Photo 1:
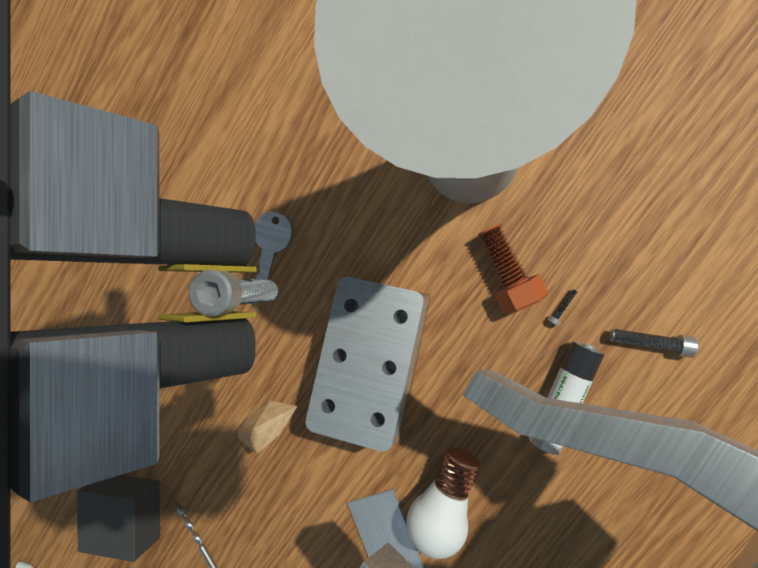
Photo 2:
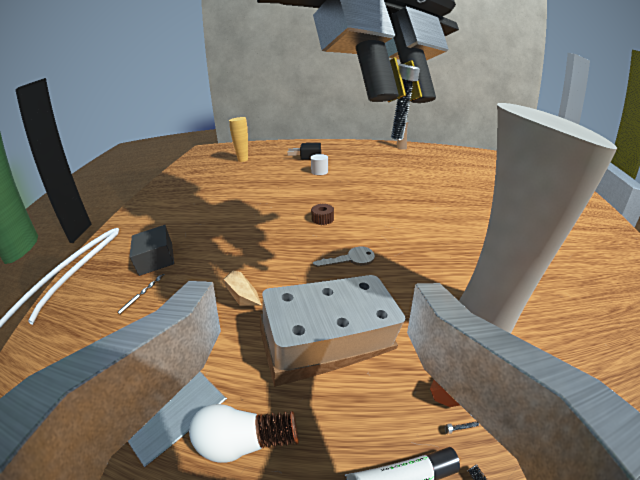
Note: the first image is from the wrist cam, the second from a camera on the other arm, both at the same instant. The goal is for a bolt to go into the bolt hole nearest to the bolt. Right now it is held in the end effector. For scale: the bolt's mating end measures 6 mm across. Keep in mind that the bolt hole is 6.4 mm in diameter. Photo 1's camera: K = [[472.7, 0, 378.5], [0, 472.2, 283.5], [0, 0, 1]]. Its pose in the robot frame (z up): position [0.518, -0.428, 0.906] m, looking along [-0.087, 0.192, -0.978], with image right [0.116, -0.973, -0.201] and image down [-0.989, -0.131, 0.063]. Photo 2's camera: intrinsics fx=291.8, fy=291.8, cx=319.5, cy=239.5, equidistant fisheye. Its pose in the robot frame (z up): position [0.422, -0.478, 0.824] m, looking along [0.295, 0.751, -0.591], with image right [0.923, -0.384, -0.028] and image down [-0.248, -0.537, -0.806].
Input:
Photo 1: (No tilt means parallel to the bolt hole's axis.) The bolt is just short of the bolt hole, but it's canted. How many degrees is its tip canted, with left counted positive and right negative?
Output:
+3°

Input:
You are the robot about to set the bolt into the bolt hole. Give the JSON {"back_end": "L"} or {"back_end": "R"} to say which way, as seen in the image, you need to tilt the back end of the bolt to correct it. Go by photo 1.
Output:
{"back_end": "L"}

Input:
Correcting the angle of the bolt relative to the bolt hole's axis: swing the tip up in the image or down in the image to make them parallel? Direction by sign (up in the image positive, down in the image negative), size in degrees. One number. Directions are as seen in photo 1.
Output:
-5

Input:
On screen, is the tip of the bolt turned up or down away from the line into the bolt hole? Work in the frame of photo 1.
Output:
up
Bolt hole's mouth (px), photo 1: [351, 305]
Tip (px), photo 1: [267, 290]
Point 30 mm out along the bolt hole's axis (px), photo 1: [333, 302]
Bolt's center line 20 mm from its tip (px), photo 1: [236, 292]
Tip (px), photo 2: [396, 138]
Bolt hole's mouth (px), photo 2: [364, 286]
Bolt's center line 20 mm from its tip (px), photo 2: [404, 95]
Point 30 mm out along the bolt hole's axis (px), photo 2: [376, 243]
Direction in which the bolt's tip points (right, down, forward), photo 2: [-0.07, 0.78, 0.62]
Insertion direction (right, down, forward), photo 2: [-0.12, 0.83, 0.55]
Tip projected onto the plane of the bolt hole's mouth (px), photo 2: [361, 282]
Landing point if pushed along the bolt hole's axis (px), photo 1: [344, 305]

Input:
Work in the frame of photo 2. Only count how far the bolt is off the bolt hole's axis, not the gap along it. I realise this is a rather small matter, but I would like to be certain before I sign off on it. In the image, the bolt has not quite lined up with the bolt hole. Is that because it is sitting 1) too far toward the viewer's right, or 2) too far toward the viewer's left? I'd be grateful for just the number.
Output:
2

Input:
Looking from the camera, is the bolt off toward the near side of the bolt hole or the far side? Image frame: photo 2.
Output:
Far side

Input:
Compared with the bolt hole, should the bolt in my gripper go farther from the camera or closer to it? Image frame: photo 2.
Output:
It should go closer to the camera.
